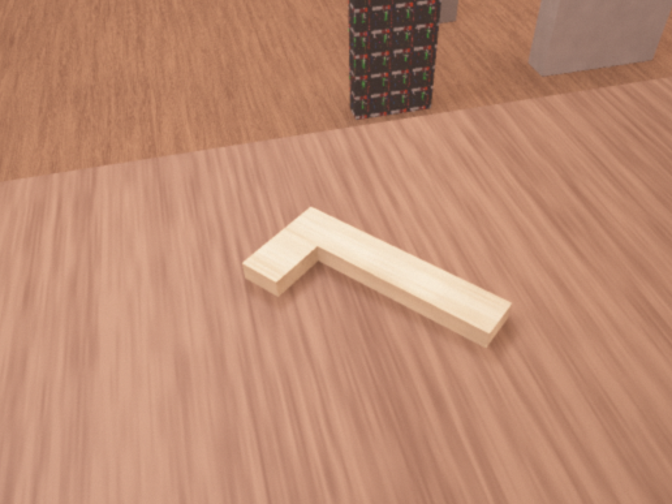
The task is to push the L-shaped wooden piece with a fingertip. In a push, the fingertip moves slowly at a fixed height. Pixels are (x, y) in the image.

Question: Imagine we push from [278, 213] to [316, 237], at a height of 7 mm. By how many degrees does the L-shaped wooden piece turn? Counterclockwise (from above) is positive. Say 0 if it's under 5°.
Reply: 0
